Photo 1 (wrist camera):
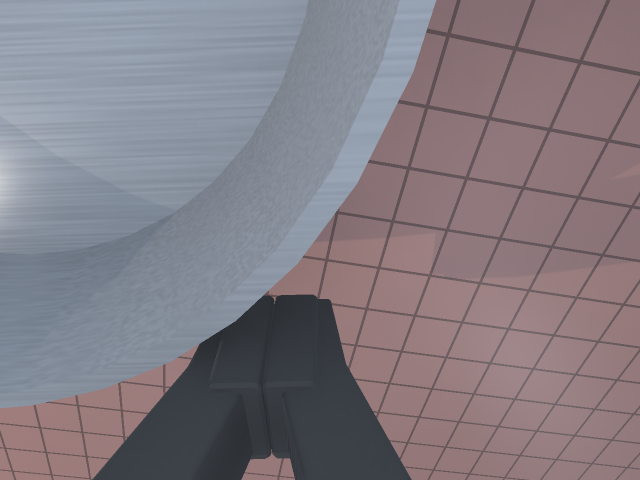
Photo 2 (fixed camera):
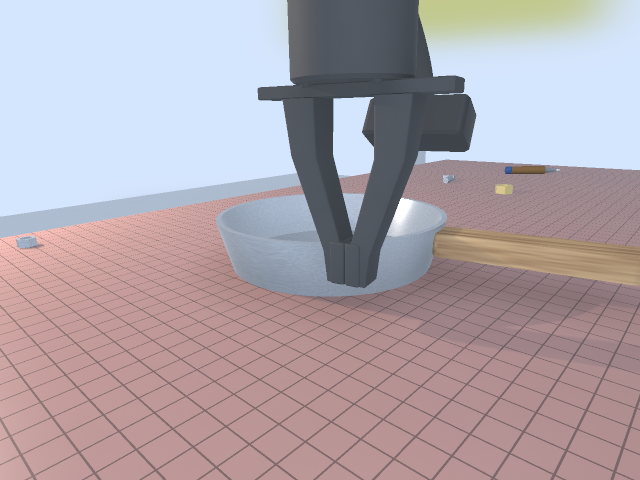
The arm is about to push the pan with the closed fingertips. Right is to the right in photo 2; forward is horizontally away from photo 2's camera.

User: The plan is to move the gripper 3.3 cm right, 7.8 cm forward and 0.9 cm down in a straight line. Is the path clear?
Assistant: No
